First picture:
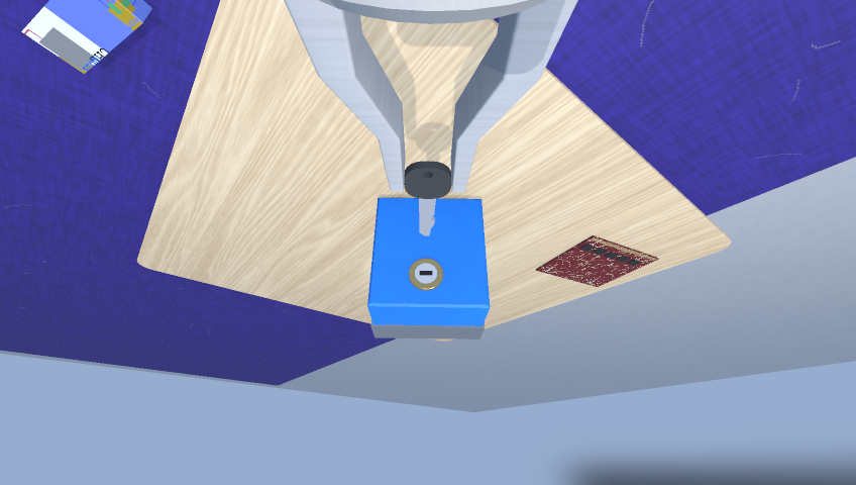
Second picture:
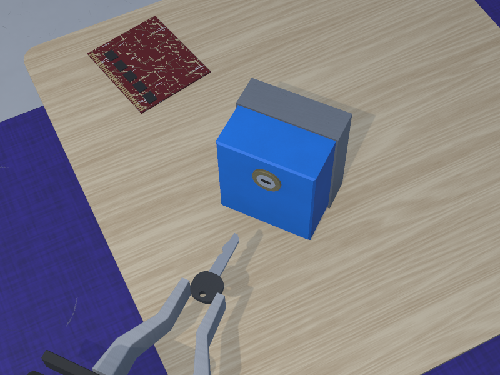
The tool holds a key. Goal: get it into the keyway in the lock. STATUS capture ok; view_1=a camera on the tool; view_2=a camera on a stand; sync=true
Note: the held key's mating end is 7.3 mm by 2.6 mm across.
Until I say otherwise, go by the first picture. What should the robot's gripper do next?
It's lined up and straight, so push it straight in.
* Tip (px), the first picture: (427, 233)
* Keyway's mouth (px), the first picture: (425, 273)
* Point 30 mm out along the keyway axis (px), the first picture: (426, 247)
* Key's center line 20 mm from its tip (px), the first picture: (427, 210)
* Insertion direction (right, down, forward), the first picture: [-0.01, 0.51, 0.86]
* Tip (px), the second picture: (236, 234)
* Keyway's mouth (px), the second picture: (265, 181)
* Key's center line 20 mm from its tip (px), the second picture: (221, 260)
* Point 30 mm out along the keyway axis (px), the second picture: (245, 217)
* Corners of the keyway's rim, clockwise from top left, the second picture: (260, 178), (271, 182), (271, 185), (260, 180)
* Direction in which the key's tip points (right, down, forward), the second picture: [0.43, -0.76, 0.48]
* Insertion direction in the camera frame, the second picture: [0.43, -0.76, 0.48]
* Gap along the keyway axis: 43.7 mm
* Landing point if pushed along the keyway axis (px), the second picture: (265, 181)
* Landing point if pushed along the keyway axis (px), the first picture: (426, 273)
